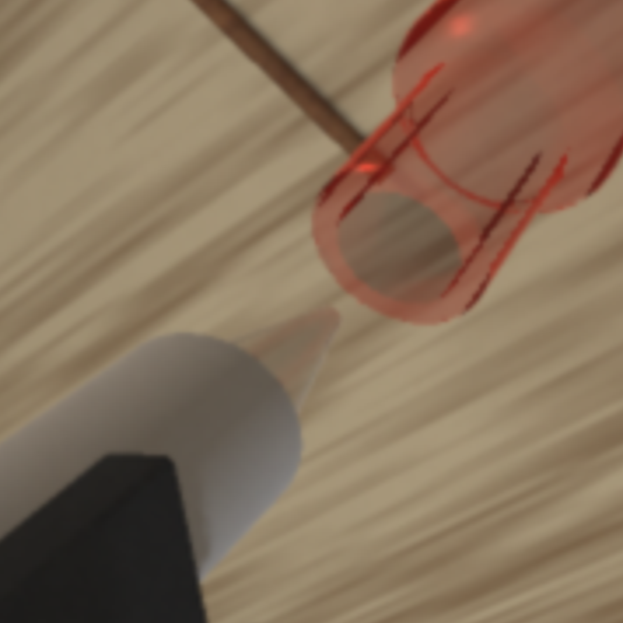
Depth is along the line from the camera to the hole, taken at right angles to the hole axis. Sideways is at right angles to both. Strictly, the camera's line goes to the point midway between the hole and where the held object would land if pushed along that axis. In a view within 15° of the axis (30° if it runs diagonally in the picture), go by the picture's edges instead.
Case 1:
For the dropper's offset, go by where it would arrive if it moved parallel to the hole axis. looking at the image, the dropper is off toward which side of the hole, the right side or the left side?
the left side
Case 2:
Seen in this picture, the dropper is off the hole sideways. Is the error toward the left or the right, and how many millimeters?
Toward the left, 1.1 mm
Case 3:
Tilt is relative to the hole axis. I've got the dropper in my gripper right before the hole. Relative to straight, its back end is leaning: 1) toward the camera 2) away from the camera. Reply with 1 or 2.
1
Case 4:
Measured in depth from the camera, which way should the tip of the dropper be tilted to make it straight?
Toward the camera
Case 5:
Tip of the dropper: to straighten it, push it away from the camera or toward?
Toward
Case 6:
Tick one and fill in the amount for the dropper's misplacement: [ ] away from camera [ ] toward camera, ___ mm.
Away from camera, 7.8 mm
